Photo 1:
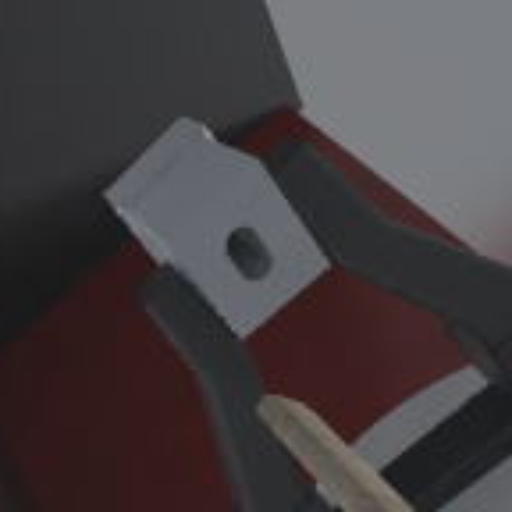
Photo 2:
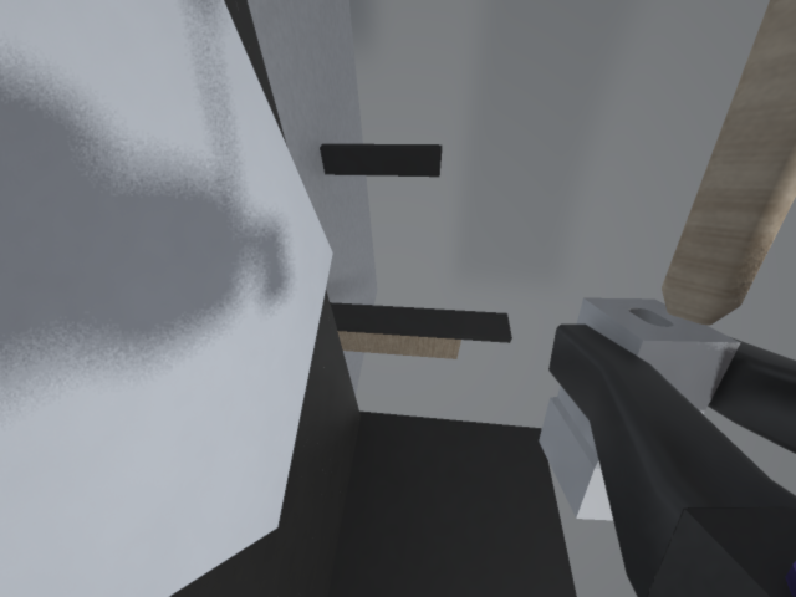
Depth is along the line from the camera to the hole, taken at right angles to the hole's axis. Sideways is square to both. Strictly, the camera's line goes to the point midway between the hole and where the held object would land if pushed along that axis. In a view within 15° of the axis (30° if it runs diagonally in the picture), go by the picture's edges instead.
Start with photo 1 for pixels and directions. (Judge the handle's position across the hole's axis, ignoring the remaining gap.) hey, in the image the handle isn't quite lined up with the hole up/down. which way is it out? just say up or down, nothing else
down
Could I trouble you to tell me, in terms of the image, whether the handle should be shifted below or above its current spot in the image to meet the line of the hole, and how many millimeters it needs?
Above, 25.3 mm
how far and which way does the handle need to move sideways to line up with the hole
7.3 mm left
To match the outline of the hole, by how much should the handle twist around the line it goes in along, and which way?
Clockwise, 28.9°.
